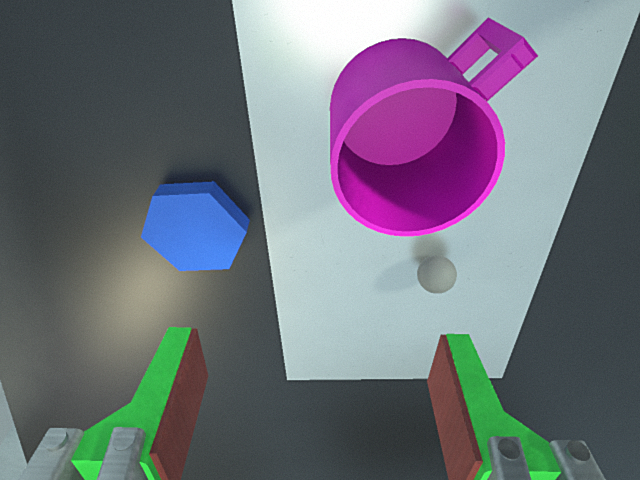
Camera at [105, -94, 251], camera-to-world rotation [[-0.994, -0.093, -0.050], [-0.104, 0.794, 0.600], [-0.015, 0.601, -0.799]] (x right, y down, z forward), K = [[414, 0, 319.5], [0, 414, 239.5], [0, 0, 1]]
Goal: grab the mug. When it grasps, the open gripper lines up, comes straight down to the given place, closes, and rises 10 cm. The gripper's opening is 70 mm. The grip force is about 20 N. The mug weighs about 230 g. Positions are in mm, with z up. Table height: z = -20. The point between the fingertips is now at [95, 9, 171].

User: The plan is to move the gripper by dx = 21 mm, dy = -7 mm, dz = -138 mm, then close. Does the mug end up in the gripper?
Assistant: Yes
